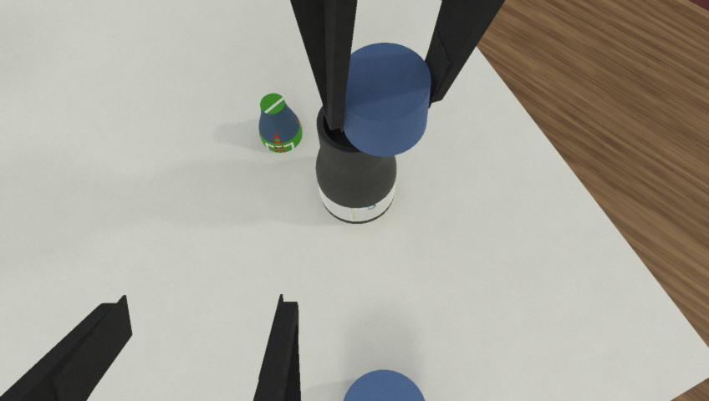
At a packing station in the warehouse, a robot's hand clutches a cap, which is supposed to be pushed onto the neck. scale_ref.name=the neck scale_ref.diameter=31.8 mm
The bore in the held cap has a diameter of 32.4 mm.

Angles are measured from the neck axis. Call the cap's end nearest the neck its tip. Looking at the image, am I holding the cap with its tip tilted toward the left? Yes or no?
No
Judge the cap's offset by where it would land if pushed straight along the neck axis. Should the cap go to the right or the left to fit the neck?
It should go to the left.
